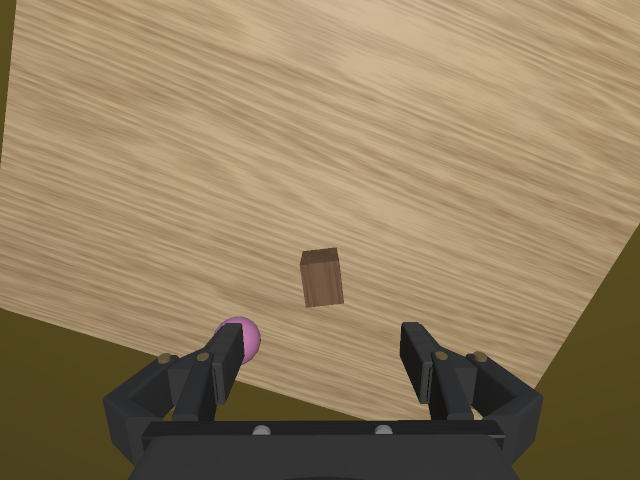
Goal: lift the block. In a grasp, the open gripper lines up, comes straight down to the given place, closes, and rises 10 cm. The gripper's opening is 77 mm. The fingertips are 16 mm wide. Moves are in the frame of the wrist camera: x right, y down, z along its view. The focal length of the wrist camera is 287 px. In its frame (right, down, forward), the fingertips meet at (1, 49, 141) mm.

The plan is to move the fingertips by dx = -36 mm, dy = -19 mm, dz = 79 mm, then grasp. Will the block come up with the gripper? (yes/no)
no
